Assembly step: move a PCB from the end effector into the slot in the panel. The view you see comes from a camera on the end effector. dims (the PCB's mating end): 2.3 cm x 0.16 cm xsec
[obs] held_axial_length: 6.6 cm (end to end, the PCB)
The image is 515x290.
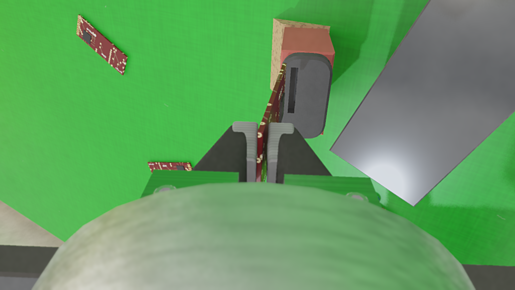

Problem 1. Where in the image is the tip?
(283, 87)

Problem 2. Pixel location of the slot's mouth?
(292, 91)

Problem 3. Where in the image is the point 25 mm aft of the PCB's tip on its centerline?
(276, 109)

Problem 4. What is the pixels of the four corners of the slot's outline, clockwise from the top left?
(291, 67), (298, 67), (294, 113), (287, 112)

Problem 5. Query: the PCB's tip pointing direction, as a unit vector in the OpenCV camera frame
[0.17, -0.49, 0.85]

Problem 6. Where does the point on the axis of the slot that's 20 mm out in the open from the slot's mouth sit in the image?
(292, 107)

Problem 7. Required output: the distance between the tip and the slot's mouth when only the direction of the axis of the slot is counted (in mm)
17.6

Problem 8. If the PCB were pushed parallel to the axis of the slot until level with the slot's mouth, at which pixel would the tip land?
(284, 74)

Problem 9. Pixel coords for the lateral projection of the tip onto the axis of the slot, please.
(292, 105)

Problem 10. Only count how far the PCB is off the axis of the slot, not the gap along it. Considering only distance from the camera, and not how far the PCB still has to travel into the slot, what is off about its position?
It is too close to the camera

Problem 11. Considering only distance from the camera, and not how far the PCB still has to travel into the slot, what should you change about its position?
Move it farther from the camera

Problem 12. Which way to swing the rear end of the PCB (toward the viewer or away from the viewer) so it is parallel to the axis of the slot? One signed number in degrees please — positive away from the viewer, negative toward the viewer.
1

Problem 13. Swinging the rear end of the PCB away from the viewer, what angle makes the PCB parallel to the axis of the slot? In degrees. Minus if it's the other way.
1

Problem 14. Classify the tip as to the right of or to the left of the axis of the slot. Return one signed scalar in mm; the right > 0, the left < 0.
-4.7

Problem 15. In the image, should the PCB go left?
No

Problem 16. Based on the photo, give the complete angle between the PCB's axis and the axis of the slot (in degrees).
4
